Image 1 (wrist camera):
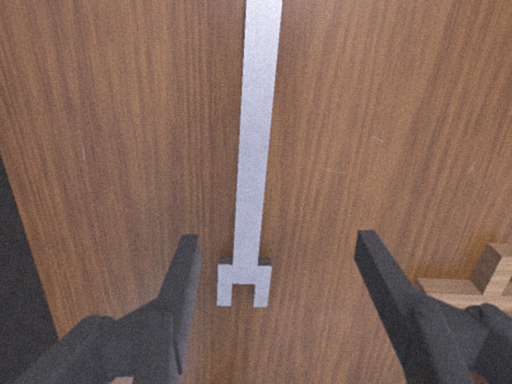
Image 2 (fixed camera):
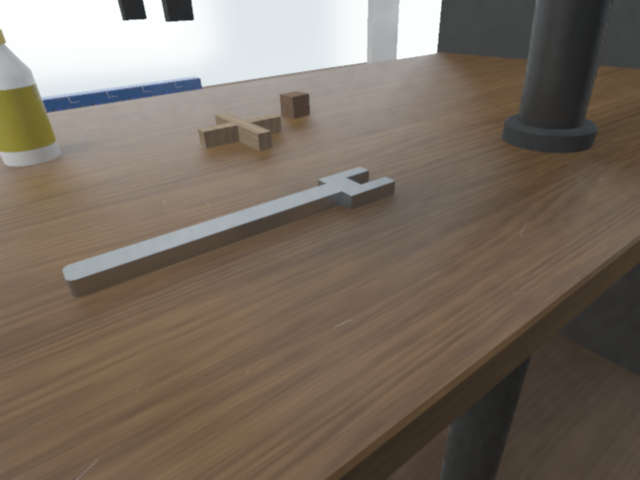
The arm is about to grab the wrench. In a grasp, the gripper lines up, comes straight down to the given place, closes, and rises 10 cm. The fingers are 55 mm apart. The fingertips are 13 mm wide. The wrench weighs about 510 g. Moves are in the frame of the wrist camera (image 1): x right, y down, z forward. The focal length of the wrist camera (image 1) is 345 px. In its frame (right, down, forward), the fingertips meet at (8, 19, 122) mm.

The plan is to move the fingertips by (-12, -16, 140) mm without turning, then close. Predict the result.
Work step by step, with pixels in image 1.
Open fingertips: (214, 197) and (286, 195)
Their height above the table: 5 mm
Way in: clear.
The fingers overlap it by 7 mm from their tips.
Width at the pads: 20 mm
Once gripped, the pads press on it about 5° from head-on.
Weight: about 510 g
Center of mass: (249, 194), 2 mm horizontally from the middle of where it's gripped
The pads can hold that.
Answer: It's held firmly, and lifts cleanly.

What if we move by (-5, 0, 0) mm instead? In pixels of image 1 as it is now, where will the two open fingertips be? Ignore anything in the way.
(187, 248) and (342, 244)

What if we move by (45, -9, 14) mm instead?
(319, 219) and (458, 216)

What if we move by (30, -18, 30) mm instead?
(280, 195) and (404, 193)
